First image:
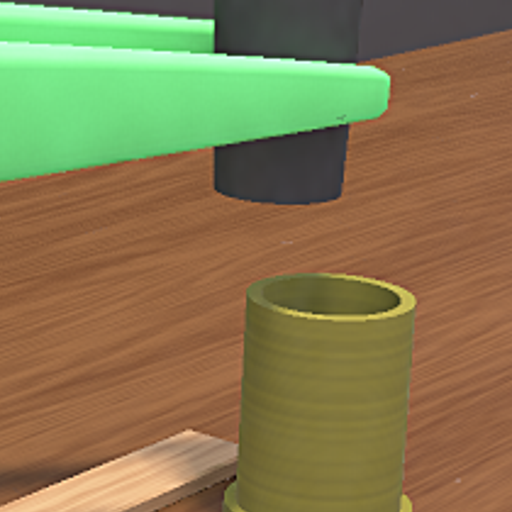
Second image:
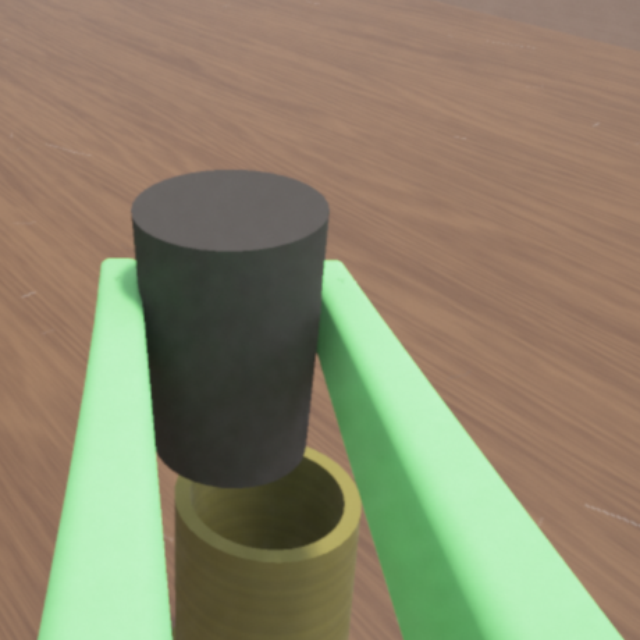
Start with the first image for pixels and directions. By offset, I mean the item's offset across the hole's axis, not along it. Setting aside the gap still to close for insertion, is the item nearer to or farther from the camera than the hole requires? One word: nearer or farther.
farther
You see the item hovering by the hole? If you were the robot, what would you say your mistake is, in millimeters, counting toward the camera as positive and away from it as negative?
-3 mm
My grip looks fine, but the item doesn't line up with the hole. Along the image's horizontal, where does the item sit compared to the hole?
To the left of it.
